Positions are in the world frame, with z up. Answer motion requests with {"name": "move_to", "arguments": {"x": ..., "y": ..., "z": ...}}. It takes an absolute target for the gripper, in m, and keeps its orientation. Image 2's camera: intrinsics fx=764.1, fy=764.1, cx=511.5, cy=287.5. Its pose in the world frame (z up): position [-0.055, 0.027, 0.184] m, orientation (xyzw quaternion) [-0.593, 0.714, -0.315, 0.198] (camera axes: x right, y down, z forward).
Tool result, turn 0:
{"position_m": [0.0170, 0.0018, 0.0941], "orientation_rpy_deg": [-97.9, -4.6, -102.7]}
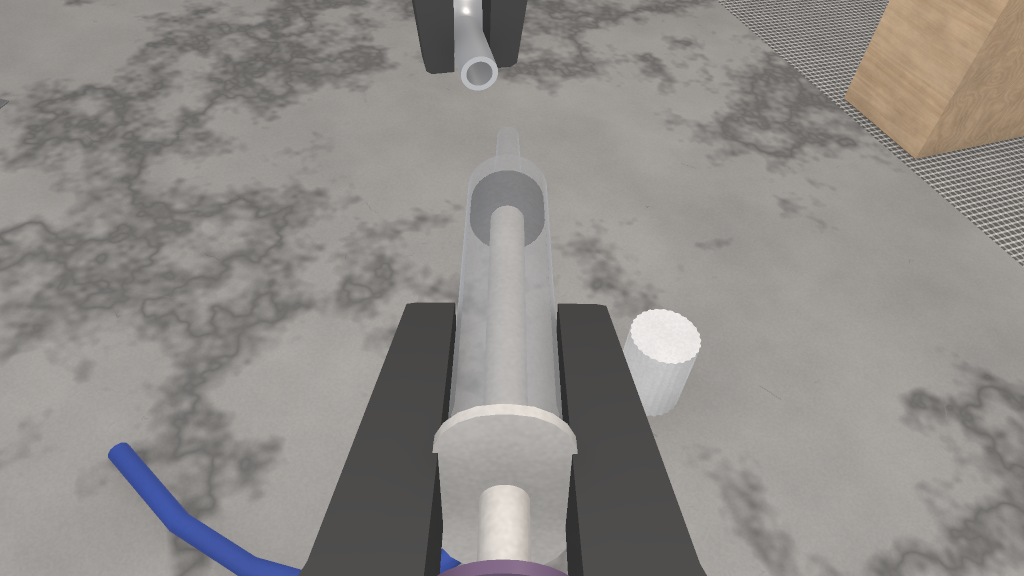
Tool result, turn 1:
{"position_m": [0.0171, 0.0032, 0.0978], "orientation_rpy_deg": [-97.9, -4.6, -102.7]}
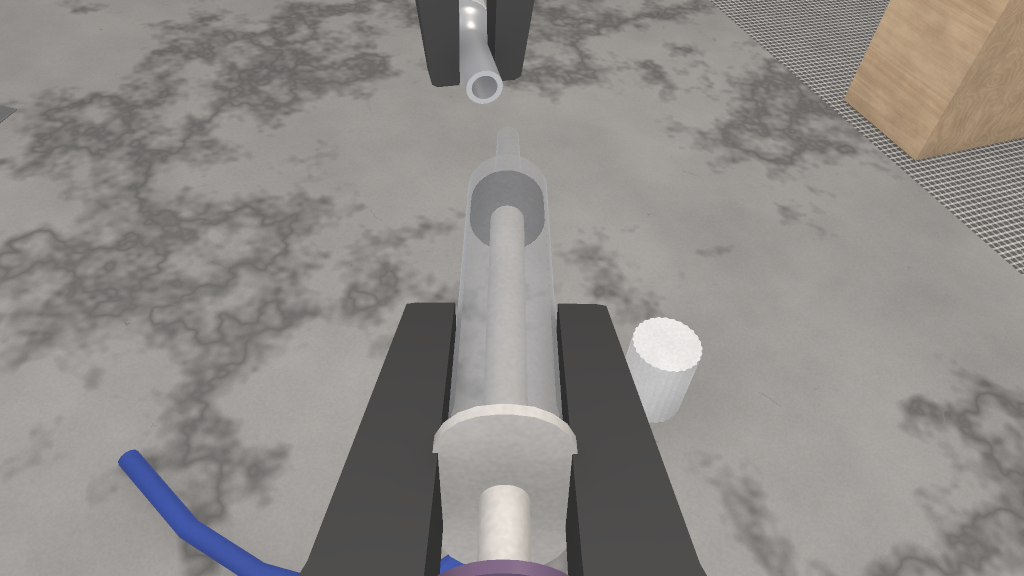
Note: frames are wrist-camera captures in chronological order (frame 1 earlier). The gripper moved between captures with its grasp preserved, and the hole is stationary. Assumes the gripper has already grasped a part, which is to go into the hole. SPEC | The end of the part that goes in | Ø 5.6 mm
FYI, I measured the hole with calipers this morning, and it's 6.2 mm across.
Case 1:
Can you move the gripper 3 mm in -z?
{"name": "move_to", "arguments": {"x": 0.0171, "y": 0.0032, "z": 0.0948}}
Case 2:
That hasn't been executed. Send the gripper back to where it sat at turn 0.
{"name": "move_to", "arguments": {"x": 0.0170, "y": 0.0018, "z": 0.0941}}
